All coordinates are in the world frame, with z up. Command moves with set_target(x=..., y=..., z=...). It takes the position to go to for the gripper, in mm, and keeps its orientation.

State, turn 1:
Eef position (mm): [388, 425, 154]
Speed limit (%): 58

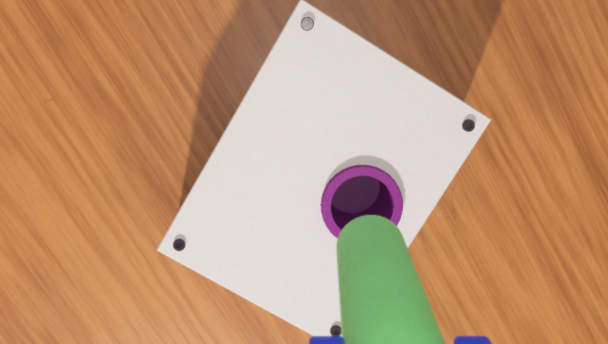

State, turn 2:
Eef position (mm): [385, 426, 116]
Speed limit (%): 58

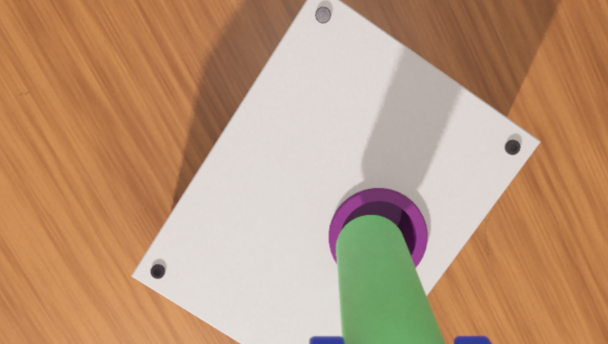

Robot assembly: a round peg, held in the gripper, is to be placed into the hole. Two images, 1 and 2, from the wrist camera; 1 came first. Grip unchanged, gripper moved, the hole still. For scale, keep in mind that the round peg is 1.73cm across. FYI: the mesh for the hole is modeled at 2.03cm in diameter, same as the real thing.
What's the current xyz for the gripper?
[385, 426, 116]
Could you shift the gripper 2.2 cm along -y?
set_target(x=385, y=404, z=116)
